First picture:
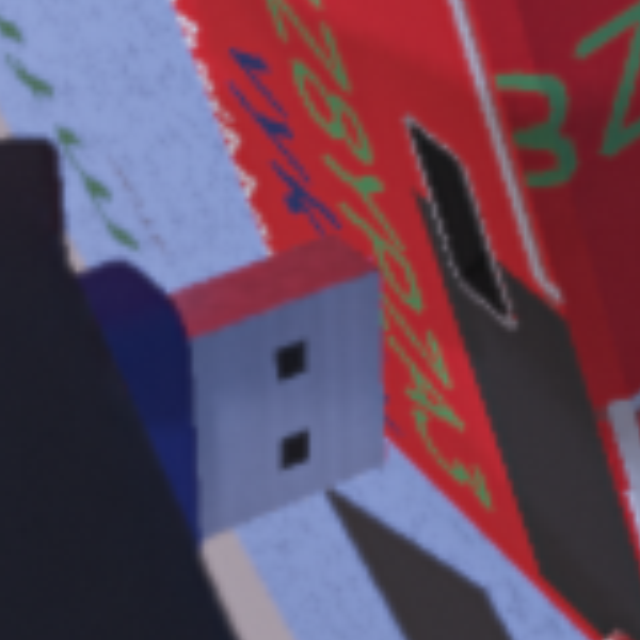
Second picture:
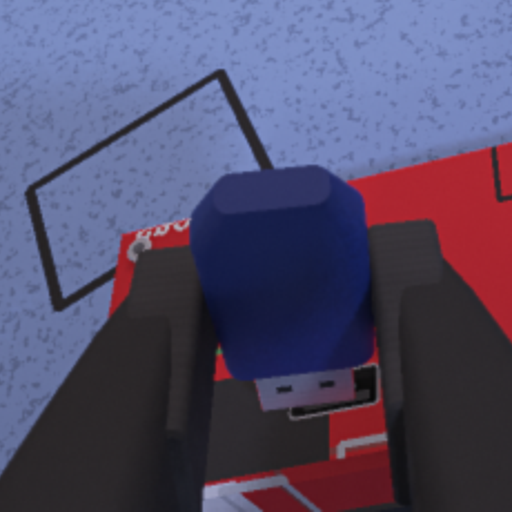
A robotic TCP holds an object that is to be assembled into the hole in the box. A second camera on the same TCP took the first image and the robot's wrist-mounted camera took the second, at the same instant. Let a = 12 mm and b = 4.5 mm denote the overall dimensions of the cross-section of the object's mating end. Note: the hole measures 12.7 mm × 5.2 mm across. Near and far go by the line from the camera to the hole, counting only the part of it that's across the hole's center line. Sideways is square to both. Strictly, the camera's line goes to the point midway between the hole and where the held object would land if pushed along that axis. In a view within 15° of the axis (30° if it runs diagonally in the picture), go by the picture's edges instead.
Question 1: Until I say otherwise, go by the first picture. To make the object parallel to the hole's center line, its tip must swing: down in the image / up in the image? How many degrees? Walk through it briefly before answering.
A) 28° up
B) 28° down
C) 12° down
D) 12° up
Tip at x=361, y=348
10 mm back along its center line: x=196, y=412
If it were straight, that would be at x=204, y=458
The difference has a component of 42.4 px up in the image
At about 20.2 px/mm, that's 42.4 / 20.2 = 2.1 mm
Its rear end leans asin(2.1 / 10) = 12° that way, so its tip points down in the image
So: D
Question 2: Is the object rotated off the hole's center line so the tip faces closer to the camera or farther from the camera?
Farther
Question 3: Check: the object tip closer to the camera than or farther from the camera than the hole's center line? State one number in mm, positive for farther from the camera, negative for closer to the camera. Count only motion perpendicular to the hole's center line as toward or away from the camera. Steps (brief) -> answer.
The first picture: tip at x=361, y=348, hole at x=460, y=222
The second picture: tip at x=308, y=388, hole at x=334, y=391
Let g be the gap along the axis, d the offset away from the first picture's camera, and s the offset downward in the first picture
s ≈ 2.4 mm
In the first picture it looks 7.9 mm out along the axis: 0.96 g + 0.29 d = 7.9
In the second picture it looks 2.6 mm out along the axis: 0.53 g + 0.84 d - 0.1 s = 2.6
Solving: g = 8.9 mm, d = -2.2 mm
So: -2.2
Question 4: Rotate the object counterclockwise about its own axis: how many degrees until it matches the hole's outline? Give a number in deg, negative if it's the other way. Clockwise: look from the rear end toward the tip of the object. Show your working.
Across its tip, its midline runs from x=359, y=247 to x=364, y=445
Matched to the hole, that would run from x=364, y=252 to x=359, y=440
So it's rolled about 4° counterclockwise
So: -4
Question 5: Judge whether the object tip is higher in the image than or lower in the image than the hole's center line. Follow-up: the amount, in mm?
Lower, 2.4 mm
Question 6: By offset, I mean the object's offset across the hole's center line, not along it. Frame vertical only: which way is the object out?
Toward the bottom
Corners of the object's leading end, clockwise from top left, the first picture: x=335, y=229, x=384, y=267, x=388, y=466, x=340, y=424
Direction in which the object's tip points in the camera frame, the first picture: [0.85, -0.21, 0.49]
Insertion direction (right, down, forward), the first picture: [0.81, -0.49, 0.33]
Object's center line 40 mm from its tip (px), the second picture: x=278, y=223
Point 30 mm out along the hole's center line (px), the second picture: x=239, y=291
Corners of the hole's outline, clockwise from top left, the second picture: x=292, y=381, x=377, y=364, x=378, y=401, x=290, y=418
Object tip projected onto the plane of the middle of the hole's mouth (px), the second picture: x=334, y=415
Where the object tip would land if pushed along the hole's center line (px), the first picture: x=496, y=253
